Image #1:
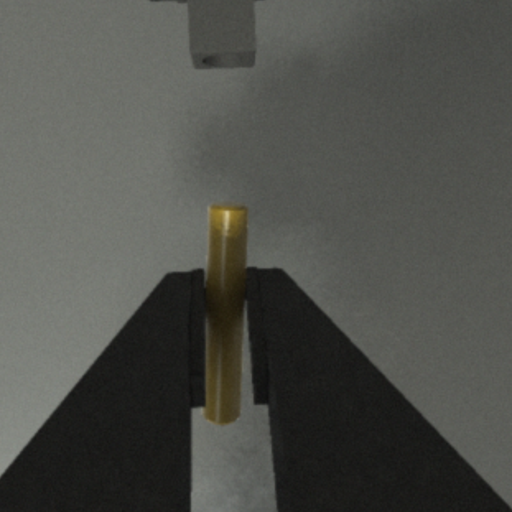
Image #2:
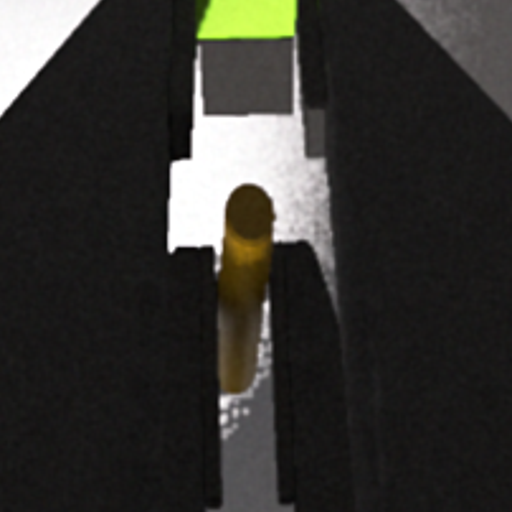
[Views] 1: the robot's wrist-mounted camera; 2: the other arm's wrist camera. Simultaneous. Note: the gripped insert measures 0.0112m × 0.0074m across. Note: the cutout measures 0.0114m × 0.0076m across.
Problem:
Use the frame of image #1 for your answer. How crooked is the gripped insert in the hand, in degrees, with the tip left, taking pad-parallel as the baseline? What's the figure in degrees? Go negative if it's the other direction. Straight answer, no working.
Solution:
-4
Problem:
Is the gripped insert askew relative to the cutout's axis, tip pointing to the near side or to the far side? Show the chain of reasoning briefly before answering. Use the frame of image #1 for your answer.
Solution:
If it were straight, the gripped insert would be seen about 87° from end-on
It's seen about 96° from end-on
Its tail end leans 96 - 87 = 9° to the far side, so its tip points to the near side
Answer: near side
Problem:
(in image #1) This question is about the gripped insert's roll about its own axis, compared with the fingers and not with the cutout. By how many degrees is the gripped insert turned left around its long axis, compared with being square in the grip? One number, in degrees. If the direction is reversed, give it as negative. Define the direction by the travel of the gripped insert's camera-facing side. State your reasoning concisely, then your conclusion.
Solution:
Across its tip, its midline runs from [212, 203] to [245, 204]
Square in the fingers, that would run from [212, 203] to [245, 204]
So it's rolled about 0°
Answer: 0
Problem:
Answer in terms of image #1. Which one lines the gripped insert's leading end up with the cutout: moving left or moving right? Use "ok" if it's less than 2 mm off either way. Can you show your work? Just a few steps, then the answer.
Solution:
Tip at [228, 204], cutout at [223, 60]
Gap along the axis ≈ 25.7 mm
Pushed straight in, it lands at [223, 62]
Its miss has a component of 0.3 px left
Scale that way ≈ 5.52 px/mm
Offset = 0.3 / 5.52 = 0.1 mm
Answer: ok
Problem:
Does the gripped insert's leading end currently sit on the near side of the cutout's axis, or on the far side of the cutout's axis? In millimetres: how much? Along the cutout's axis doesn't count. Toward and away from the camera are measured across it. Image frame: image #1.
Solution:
far side, 2.1 mm
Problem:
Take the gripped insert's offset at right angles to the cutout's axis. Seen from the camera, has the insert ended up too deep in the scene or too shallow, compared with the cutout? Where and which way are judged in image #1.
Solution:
Too deep
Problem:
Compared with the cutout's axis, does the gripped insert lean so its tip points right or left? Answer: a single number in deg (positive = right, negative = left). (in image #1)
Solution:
4
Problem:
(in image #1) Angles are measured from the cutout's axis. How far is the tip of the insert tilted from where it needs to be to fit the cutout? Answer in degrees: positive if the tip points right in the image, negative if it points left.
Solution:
+4°
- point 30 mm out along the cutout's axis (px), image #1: [230, 227]
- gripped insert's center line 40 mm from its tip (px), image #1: [221, 413]
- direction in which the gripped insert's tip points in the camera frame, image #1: [0.04, -0.99, -0.17]
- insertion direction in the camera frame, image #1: [-0.04, -1.00, -0.02]
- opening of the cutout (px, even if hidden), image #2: [247, 78]
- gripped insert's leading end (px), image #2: [249, 211]
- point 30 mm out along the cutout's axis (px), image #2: [251, 243]
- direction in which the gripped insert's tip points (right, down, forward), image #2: [0.08, -0.72, -0.69]
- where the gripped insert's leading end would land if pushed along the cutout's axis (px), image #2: [246, 68]
